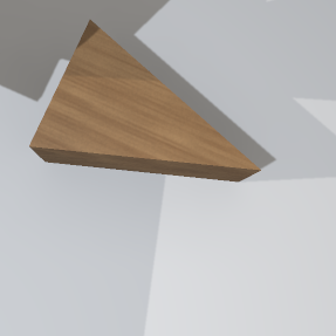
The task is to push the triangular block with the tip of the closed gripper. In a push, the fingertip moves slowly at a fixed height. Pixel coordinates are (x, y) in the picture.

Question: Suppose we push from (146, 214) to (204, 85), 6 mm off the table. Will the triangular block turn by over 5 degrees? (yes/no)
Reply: yes

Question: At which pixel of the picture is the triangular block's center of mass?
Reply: (126, 122)
